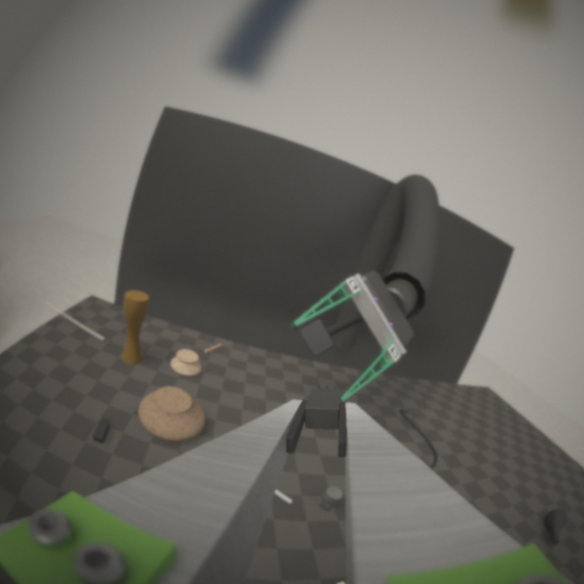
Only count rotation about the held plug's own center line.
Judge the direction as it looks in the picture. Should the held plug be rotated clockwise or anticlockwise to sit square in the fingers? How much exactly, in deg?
2° clockwise
